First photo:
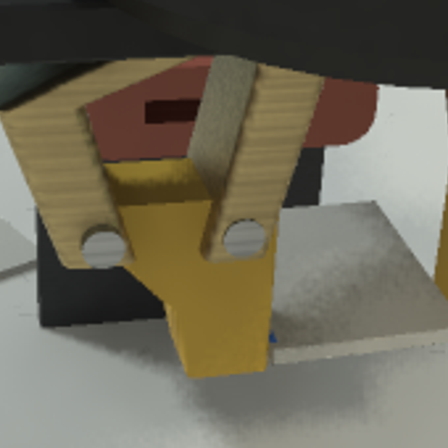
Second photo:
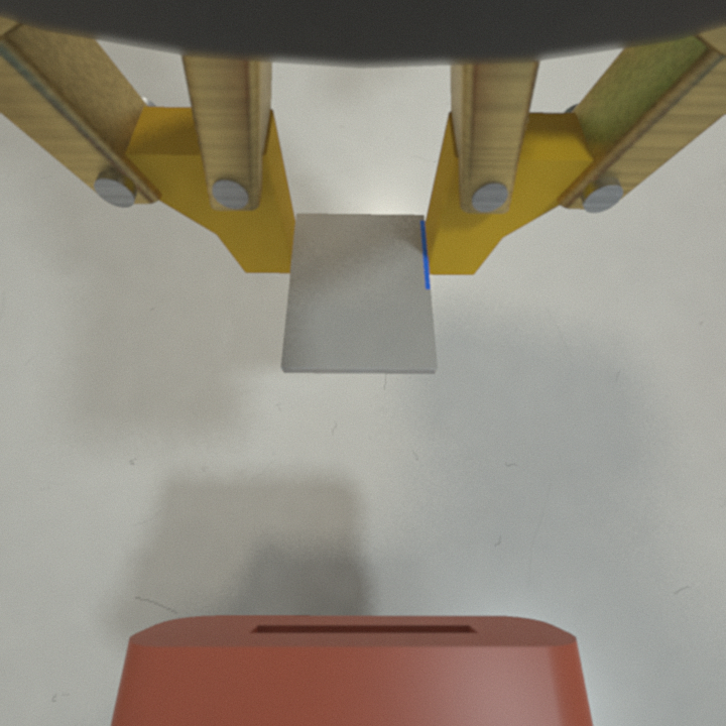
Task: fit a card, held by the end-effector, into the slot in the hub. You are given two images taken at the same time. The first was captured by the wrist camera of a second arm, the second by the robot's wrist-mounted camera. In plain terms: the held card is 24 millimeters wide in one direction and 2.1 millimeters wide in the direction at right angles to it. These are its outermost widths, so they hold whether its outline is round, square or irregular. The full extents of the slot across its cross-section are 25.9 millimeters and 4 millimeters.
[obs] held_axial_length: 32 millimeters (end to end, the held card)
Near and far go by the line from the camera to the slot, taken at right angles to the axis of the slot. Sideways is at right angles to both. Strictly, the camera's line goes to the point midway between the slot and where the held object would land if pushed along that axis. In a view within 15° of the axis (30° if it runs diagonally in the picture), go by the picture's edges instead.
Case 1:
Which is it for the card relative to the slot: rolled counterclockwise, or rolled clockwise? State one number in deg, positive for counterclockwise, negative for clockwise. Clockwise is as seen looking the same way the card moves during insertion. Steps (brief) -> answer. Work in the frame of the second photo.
Across its leading end, its midline runs from (281,370) to (436,372)
Matched to the slot, that would run from (281,370) to (436,372)
So it's rolled about 0°
Final answer: 0
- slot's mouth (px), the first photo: (225,108)
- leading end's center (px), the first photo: (291,213)
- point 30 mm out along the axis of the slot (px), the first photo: (279,200)
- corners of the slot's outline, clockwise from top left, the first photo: (145,101), (304,92), (302,115), (144,124)
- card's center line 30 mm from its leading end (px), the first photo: (366,337)
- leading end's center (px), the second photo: (359,371)
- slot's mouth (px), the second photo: (364,629)
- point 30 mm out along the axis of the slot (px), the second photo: (364,389)
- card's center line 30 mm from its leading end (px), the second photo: (360,225)
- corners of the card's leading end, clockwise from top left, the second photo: (280,368), (437,369), (435,374), (283,373)
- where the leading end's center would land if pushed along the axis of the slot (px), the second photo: (357,628)
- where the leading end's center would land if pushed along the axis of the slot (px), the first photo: (230,110)
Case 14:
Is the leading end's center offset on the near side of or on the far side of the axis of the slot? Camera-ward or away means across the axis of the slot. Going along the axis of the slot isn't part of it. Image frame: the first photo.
far side
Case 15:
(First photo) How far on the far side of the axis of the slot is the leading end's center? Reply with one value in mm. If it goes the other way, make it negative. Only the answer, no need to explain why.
0.8
